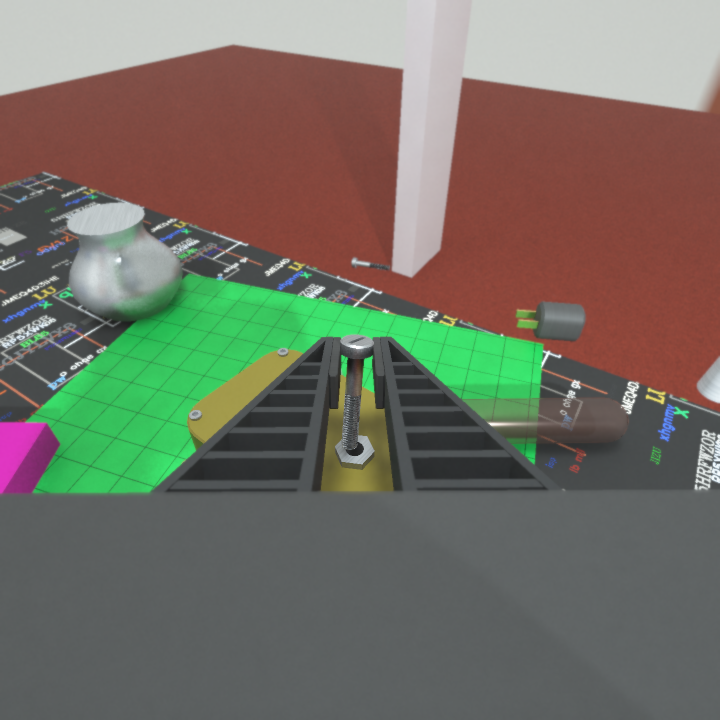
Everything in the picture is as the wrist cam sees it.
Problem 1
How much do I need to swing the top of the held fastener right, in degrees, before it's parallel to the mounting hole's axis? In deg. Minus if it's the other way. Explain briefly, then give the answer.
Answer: Leading end at [349, 445]
30 mm back along its center line: [355, 357]
If it were straight, that would be at [348, 375]
The difference has a component of 7.9 px right
At about 3.62 px/mm, that's 7.9 / 3.62 = 2.2 mm
Its top leans asin(2.2 / 30) = 4° that way, so its leading end points left
Answer: -4

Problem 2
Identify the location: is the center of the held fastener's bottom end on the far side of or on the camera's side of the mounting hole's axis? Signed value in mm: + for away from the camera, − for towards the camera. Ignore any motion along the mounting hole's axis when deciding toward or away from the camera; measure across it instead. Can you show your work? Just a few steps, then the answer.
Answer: Leading end at [349, 445], mounting hole at [354, 448]
Gap along the axis ≈ 2.0 mm
Pushed straight in, it lands at [349, 449]
Its miss has a component of 0.9 px towards the camera
Scale that way ≈ 2.59 px/mm
Offset = 0.9 / 2.59 = 0.3 mm
Answer: -0.3

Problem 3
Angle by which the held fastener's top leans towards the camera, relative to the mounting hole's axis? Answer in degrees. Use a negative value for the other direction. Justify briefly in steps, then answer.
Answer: If it were straight, the held fastener would be seen about 38° from end-on
It's seen about 56° from end-on
Its top leans 56 - 38 = 18° away from the camera, so its leading end points towards the camera
Answer: -18
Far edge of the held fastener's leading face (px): [349, 441]
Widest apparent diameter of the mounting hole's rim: 18 px
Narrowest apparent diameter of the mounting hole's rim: 15 px
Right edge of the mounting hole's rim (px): [363, 448]
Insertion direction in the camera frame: [-0.01, 0.75, 0.66]
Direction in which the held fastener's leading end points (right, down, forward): [-0.07, 0.91, 0.40]
